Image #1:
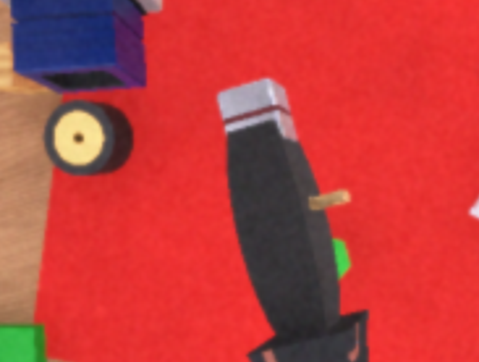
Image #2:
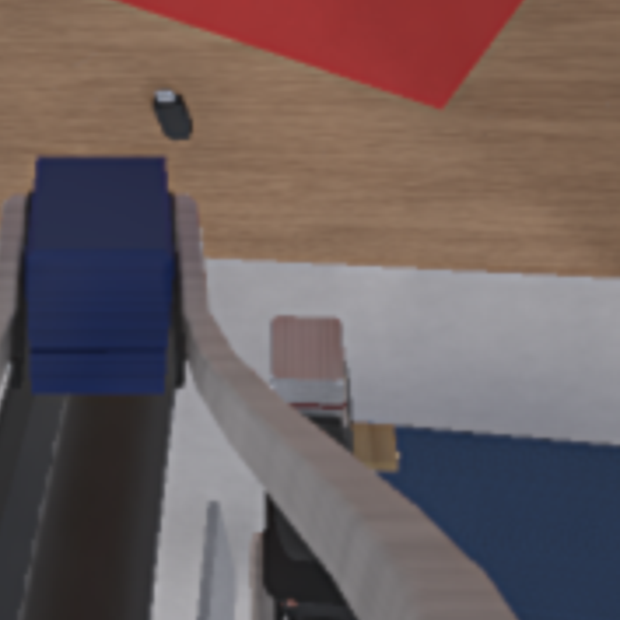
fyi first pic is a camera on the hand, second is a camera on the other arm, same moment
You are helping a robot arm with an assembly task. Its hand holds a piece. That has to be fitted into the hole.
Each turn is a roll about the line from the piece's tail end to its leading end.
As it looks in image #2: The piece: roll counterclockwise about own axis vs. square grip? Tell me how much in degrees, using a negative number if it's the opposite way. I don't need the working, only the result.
-11.5
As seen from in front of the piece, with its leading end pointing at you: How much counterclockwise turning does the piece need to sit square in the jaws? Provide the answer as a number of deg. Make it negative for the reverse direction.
11.5
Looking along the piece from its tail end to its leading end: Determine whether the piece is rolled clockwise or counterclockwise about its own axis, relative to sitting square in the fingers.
Counterclockwise
